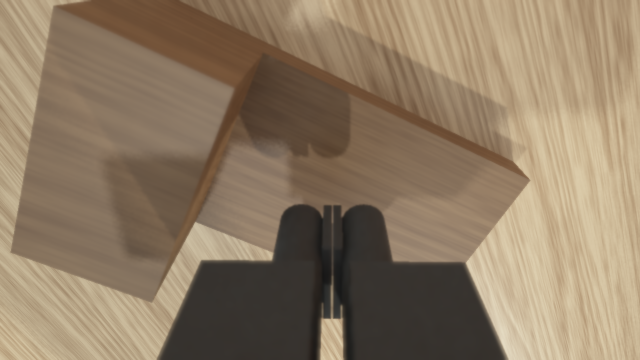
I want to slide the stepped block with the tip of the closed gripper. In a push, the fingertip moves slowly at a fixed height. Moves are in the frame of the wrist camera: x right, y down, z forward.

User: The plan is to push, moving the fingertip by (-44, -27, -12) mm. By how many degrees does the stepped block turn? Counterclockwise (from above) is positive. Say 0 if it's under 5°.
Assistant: 0

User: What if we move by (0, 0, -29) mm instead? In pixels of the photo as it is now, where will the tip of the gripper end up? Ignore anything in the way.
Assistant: (336, 257)

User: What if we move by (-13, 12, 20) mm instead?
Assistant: (290, 268)
